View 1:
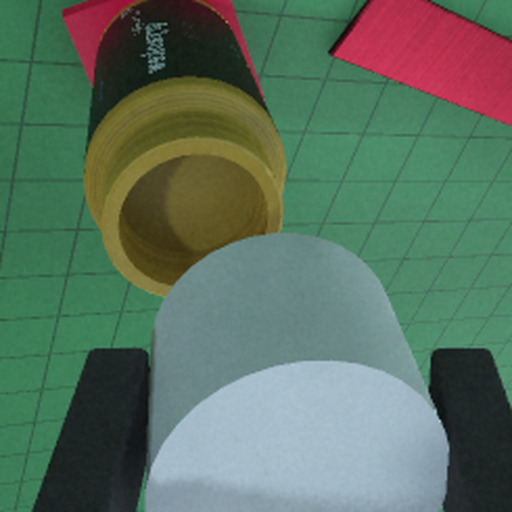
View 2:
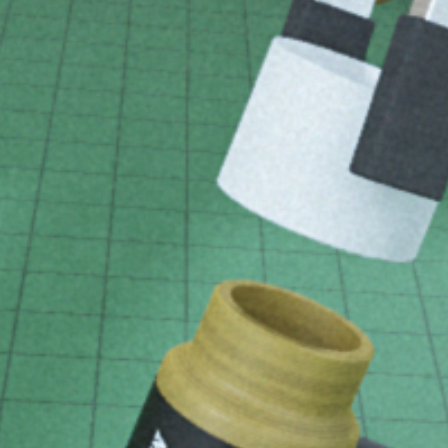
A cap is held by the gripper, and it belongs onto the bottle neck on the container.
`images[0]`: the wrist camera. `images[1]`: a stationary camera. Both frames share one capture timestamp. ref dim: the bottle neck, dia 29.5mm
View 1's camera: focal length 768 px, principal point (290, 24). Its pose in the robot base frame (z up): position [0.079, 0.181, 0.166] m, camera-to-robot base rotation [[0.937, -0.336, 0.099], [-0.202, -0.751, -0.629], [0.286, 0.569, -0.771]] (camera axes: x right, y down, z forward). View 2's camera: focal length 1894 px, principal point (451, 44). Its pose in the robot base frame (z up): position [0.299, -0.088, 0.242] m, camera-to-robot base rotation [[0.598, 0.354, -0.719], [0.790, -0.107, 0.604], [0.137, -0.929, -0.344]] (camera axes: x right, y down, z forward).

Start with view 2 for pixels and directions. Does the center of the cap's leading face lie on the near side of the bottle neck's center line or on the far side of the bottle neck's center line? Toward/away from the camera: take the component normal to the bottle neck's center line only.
near side
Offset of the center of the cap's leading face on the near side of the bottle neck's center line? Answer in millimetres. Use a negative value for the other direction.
12
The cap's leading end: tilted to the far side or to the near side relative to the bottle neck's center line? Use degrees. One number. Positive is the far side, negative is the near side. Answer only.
-3
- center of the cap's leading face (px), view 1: (273, 339)
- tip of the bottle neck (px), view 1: (194, 222)
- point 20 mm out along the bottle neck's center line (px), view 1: (207, 299)
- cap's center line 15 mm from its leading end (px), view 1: (288, 420)
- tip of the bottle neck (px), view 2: (296, 317)
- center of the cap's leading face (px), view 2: (316, 219)
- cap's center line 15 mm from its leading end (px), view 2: (350, 134)
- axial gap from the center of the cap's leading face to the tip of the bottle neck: 20 mm
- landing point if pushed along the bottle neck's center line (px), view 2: (269, 328)
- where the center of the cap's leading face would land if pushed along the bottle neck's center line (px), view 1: (251, 259)
